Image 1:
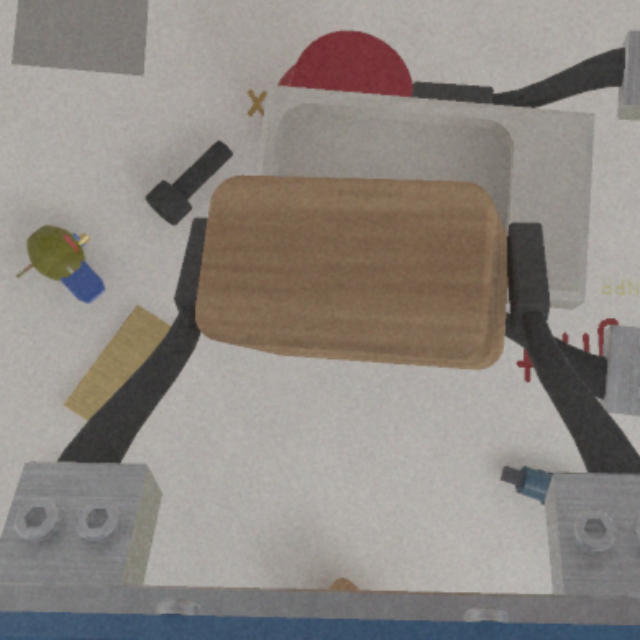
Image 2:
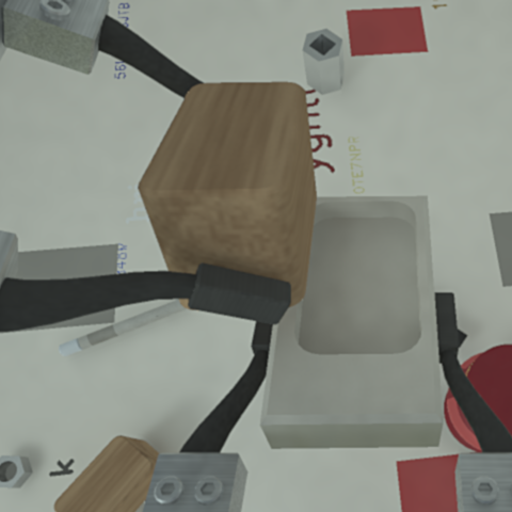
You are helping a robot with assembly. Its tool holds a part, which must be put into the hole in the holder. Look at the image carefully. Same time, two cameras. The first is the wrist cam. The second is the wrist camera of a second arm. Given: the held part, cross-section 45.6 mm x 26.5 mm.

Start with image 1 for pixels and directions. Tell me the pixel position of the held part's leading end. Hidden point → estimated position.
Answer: (383, 289)

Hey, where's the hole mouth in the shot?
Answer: (390, 180)

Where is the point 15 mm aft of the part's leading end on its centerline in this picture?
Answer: (363, 276)

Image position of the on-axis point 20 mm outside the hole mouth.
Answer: (386, 152)

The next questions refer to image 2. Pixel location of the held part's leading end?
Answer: (255, 243)

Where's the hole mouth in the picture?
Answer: (359, 270)

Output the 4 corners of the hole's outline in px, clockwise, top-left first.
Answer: (308, 201), (415, 201), (422, 353), (291, 354)

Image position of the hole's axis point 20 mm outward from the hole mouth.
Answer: (355, 215)

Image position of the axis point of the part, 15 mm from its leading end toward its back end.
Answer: (244, 189)

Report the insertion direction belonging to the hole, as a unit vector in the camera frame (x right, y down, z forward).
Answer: [0.00, 0.58, 0.81]

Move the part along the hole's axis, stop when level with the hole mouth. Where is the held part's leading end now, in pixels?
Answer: (265, 275)

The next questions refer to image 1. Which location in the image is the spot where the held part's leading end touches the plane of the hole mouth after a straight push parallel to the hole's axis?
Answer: (386, 297)

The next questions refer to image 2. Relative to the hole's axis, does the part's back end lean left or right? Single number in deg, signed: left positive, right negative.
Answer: -2

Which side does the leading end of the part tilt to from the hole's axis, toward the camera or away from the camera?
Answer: Toward

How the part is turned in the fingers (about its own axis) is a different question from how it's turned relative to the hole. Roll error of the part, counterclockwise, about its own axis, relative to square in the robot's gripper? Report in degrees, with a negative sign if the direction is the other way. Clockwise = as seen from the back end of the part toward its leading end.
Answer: -4

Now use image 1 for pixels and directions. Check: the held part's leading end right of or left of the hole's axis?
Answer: Left

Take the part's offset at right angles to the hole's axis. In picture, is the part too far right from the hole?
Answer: No
